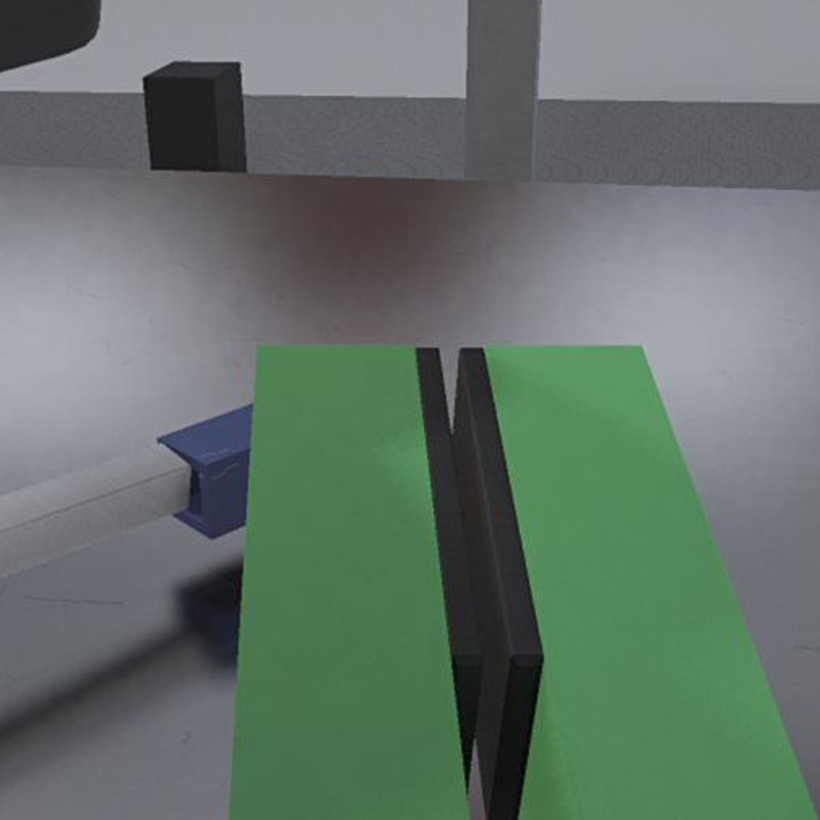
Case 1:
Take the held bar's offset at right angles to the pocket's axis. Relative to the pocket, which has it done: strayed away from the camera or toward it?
toward
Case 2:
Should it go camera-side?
No.
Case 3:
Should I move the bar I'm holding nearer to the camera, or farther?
I should move it farther.
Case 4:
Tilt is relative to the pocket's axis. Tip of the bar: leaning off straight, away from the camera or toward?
Away
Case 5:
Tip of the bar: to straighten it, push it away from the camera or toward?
Toward
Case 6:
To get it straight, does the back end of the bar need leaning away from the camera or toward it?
Away from the camera
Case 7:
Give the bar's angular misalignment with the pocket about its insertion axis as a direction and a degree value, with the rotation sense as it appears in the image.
clockwise 10 deg
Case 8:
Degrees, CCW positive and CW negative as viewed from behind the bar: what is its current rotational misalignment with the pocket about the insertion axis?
-10°
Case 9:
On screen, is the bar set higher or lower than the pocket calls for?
higher
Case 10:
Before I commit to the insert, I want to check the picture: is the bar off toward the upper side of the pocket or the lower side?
It's off toward the upper side in the picture.
